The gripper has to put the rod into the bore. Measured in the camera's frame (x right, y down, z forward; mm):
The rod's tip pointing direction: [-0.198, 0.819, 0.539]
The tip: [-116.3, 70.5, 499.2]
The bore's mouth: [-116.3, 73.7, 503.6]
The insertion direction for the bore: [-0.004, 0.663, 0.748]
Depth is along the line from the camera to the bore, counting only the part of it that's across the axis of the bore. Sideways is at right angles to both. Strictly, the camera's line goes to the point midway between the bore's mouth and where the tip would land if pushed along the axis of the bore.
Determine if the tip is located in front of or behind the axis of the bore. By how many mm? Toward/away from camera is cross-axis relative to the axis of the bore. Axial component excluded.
0.5 mm in front

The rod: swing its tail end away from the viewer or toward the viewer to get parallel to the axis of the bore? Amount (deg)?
9.7° toward

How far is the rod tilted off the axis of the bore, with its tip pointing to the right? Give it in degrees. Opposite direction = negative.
-16.1
